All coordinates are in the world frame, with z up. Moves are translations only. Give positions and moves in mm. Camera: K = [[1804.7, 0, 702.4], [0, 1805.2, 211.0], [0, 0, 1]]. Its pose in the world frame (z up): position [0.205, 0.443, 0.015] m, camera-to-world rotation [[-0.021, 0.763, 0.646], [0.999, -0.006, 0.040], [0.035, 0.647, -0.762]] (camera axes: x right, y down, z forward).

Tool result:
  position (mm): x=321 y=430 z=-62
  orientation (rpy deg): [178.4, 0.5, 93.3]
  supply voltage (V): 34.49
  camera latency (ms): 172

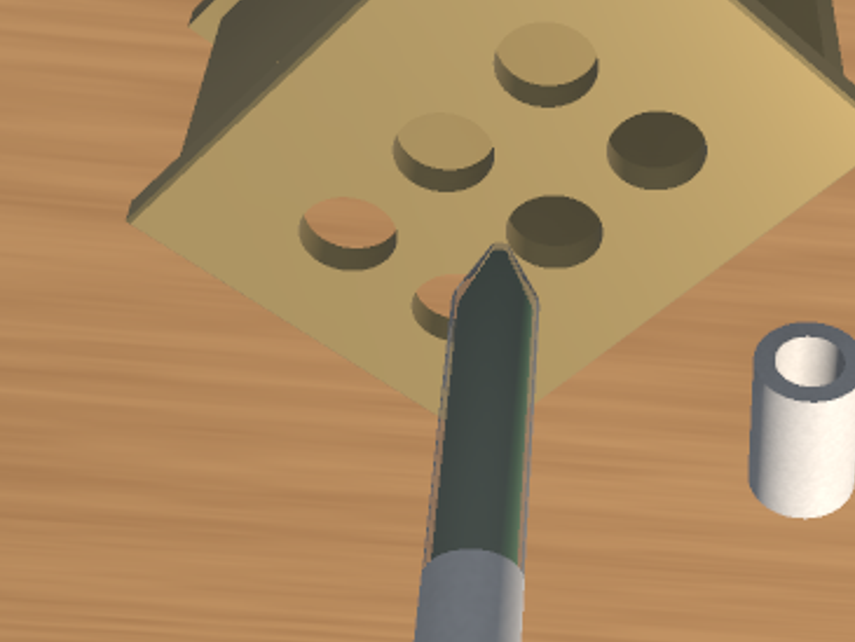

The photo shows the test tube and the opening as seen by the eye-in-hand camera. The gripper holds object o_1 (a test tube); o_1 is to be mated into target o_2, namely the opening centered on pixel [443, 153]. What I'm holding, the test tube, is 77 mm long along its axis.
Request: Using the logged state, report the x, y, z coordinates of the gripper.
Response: x=321 y=430 z=-62
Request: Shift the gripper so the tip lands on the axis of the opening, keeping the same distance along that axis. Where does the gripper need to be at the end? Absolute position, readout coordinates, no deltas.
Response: x=316 y=424 z=-62
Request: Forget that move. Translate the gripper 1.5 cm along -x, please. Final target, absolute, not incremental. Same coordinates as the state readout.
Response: x=306 y=430 z=-62
